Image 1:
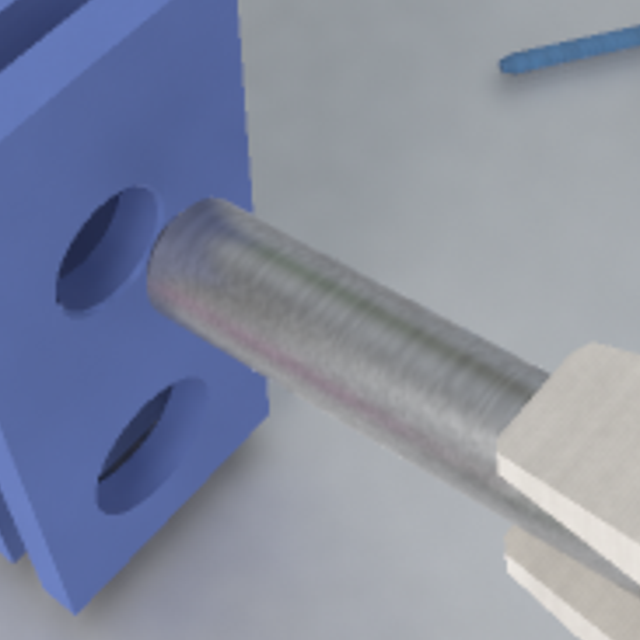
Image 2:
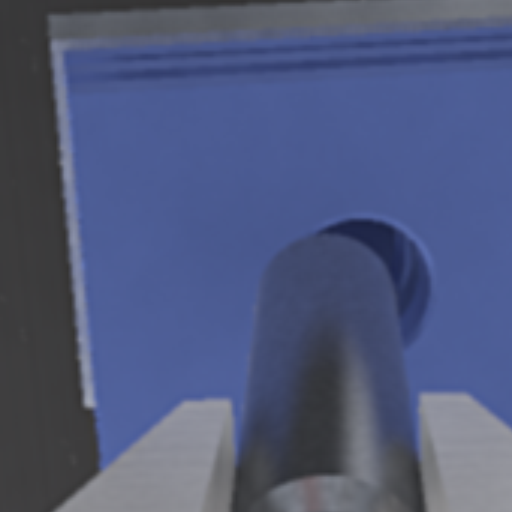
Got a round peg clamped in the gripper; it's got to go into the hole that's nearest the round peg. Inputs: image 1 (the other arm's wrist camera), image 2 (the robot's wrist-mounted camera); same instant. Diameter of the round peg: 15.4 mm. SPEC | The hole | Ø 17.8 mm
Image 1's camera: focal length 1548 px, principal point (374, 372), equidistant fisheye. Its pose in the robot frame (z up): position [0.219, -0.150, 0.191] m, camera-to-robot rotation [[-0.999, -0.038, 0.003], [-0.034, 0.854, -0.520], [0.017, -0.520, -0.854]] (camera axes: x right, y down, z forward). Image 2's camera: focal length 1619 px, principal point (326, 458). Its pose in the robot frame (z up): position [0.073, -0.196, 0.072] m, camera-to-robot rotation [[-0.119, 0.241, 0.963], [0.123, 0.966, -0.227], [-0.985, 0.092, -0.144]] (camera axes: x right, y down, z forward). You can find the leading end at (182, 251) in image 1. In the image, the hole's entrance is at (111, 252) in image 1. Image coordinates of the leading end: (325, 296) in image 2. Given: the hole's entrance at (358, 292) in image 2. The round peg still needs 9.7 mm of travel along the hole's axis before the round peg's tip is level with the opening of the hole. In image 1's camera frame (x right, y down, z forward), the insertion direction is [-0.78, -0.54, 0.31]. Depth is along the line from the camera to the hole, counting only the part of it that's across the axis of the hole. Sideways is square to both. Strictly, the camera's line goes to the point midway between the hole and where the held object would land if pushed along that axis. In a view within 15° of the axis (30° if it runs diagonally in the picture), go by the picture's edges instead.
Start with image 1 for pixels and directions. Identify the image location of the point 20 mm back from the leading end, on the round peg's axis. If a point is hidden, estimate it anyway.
(311, 324)
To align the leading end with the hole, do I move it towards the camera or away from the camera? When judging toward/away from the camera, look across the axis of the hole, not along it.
Away
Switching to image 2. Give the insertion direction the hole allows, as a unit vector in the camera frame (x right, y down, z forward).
[-0.17, -0.38, 0.91]
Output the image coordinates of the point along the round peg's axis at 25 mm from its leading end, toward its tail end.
(326, 372)
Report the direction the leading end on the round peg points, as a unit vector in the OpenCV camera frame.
[0.00, -0.39, 0.92]
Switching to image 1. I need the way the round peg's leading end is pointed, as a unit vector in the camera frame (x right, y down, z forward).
[-0.78, -0.44, 0.45]
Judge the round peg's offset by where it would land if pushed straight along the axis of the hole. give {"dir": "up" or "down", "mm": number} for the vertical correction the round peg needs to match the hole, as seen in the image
{"dir": "down", "mm": 5.0}
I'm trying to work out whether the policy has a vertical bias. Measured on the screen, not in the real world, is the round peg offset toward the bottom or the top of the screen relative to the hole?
Top
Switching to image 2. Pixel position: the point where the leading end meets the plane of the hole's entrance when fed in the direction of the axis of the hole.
(311, 272)
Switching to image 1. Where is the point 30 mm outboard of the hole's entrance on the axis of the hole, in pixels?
(299, 385)
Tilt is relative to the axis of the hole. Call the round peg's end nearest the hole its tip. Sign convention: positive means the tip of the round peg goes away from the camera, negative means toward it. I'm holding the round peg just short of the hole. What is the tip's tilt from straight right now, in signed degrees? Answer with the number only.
9
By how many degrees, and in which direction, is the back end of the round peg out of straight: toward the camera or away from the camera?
9°, toward the camera
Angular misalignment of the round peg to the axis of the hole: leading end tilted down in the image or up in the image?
Down
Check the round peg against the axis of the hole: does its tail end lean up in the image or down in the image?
Up
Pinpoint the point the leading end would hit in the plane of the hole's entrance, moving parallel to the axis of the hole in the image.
(122, 210)
